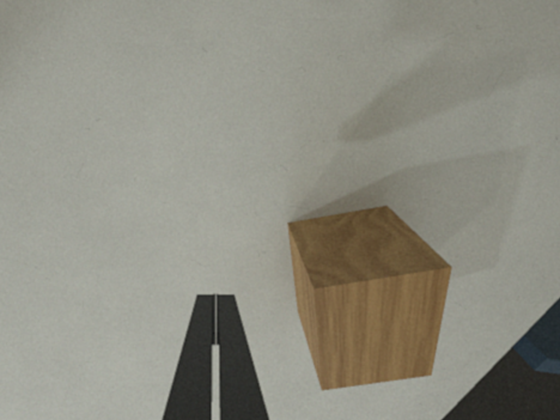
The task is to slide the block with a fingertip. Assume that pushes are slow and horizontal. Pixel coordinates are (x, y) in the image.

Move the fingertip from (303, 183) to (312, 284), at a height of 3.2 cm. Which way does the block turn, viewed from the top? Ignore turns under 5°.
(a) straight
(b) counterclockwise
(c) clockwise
b
